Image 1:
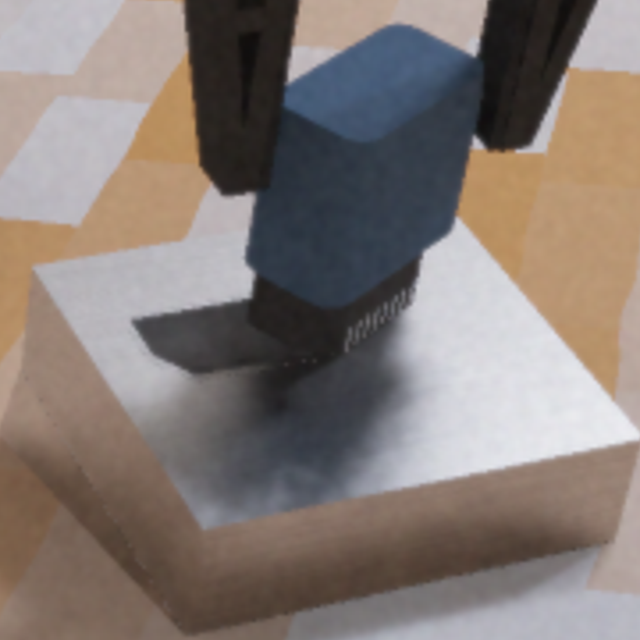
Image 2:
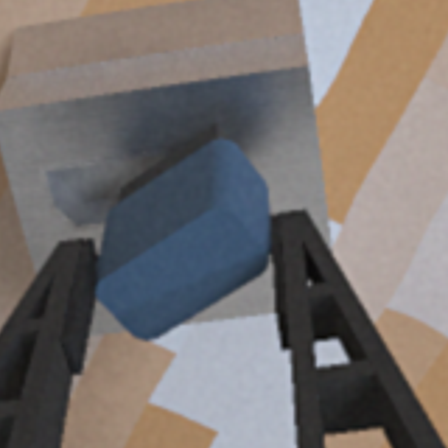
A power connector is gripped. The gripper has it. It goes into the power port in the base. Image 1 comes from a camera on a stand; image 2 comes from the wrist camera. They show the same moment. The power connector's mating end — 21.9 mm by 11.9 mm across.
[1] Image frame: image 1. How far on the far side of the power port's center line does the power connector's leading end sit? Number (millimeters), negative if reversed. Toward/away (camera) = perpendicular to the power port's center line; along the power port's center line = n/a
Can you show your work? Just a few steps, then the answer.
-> Image 1: leading end at (337, 309), power port at (233, 334)
Image 2: leading end at (187, 178), power port at (111, 192)
Let g be the gap along the axis, d the offset away from image 1's camera, and s the offset to the right in image 1
s ≈ 12.0 mm
In image 1 it looks 5.1 mm out along the axis: 0.8 g + 0.6 d - 0.01 s = 5.1
In image 2 it looks -5.4 mm out along the axis: 0.49 g - 0.86 d + 0.14 s = -5.4
Solving: g = 0.2 mm, d = 8.4 mm
Answer: +8.4

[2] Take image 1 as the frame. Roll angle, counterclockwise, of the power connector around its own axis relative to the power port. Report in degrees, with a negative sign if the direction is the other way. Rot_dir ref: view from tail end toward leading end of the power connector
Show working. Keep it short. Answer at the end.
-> Across its leading end, its midline runs from (299, 288) to (376, 331)
Matched to the power port, that would run from (316, 281) to (359, 337)
So it's rolled about 27° counterclockwise
Answer: +27

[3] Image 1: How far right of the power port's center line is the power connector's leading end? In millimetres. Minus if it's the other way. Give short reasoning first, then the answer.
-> Leading end at (337, 309), power port at (233, 334)
Gap along the axis ≈ 0.3 mm
Pushed straight in, it lands at (337, 311)
Its miss has a component of 98.6 px right
Scale that way ≈ 8.23 px/mm
Offset = 98.6 / 8.23 = 12.0 mm
Answer: +12.0

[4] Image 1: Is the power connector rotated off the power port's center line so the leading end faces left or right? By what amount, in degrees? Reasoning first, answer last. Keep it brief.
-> Leading end at (337, 309)
30 mm back along its center line: (377, 103)
If it were straight, that would be at (375, 104)
The difference has a component of 1.8 px right
At about 8.59 px/mm, that's 1.8 / 8.59 = 0.2 mm
Its tail end leans asin(0.2 / 30) = 0° that way
Answer: 0°

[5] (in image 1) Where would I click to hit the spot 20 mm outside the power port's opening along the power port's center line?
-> (254, 199)

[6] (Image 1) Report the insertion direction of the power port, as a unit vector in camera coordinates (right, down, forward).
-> [-0.10, 0.79, 0.61]

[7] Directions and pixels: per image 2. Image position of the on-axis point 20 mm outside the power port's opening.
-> (99, 249)

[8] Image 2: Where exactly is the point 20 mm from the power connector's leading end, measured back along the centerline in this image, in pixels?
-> (184, 234)

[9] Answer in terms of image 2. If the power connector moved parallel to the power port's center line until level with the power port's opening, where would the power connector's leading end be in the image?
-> (187, 177)
